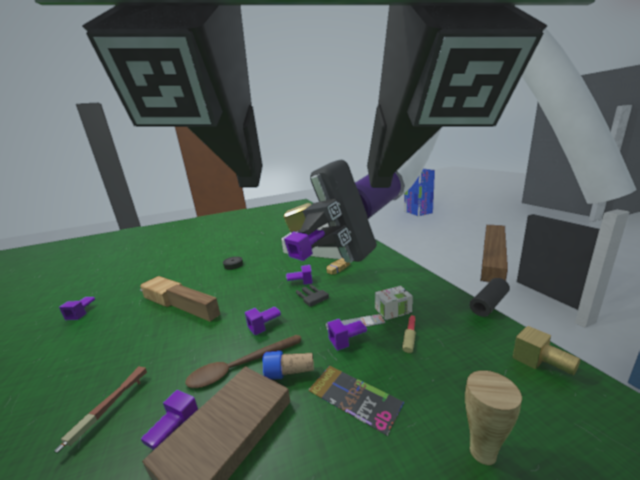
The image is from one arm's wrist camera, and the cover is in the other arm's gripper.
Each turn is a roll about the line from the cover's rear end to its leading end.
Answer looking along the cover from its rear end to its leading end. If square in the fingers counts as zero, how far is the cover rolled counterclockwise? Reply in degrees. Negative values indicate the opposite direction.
12
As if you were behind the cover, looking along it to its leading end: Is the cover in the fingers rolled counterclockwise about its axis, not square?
yes
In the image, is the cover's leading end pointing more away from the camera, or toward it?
toward
